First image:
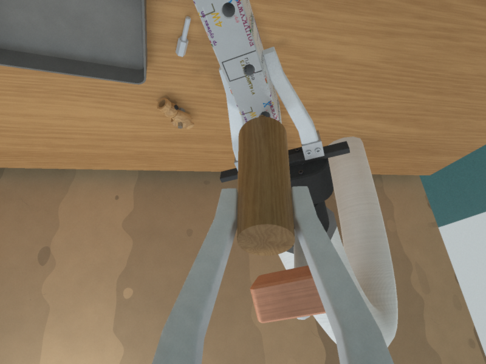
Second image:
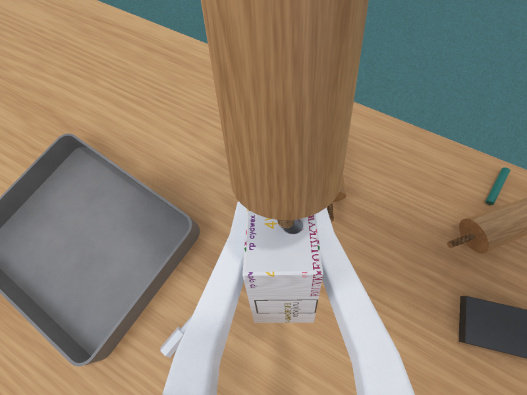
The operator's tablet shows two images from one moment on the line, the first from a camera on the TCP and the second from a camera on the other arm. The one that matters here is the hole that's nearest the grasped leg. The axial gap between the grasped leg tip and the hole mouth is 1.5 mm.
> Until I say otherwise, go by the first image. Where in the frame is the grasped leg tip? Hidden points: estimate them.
(261, 118)
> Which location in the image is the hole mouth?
(265, 116)
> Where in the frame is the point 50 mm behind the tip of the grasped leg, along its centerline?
(263, 164)
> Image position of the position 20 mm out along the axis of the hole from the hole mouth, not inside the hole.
(265, 132)
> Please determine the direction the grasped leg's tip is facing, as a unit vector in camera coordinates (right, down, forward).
[0.03, -0.72, 0.70]
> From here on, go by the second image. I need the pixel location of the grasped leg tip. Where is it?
(285, 221)
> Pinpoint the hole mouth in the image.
(292, 224)
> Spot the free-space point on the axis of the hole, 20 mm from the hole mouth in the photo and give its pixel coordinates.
(293, 185)
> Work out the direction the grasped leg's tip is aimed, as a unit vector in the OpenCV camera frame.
[0.06, 0.65, 0.76]
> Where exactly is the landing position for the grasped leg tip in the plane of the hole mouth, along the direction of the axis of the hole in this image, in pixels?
(285, 224)
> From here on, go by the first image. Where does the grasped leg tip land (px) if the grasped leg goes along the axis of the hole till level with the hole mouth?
(261, 117)
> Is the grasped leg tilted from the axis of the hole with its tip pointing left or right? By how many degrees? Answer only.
0°
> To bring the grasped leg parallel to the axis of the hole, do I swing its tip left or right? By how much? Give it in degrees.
0°
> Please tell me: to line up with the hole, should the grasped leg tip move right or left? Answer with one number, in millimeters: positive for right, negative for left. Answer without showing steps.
+2
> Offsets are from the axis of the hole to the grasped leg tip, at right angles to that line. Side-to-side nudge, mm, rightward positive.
2 mm
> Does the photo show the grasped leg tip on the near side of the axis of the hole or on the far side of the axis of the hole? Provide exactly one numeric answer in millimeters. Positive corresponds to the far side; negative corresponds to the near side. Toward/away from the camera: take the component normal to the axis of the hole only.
+1
